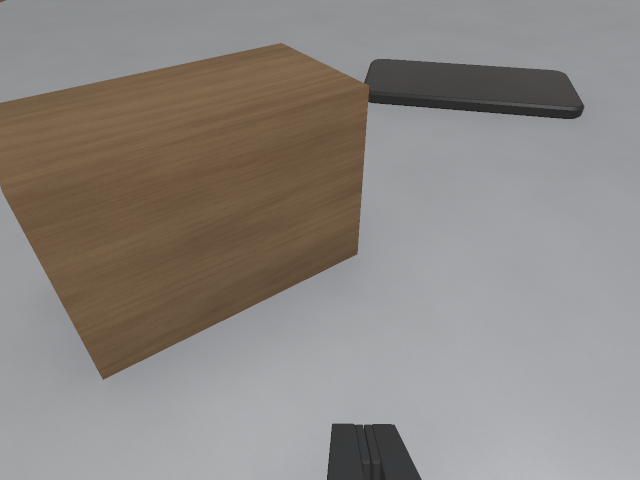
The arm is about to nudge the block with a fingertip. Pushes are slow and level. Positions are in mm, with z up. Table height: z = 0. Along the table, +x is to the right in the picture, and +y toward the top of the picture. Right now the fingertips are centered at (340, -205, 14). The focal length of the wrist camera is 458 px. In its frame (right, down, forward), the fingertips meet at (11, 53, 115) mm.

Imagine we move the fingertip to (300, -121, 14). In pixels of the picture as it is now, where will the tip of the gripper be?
(246, 237)

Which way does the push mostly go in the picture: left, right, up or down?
up

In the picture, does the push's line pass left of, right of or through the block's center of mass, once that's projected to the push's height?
Right of it

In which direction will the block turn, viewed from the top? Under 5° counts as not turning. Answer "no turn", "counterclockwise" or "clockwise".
counterclockwise

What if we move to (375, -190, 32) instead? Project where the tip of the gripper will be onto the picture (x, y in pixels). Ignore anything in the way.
(501, 357)

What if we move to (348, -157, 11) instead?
(376, 314)
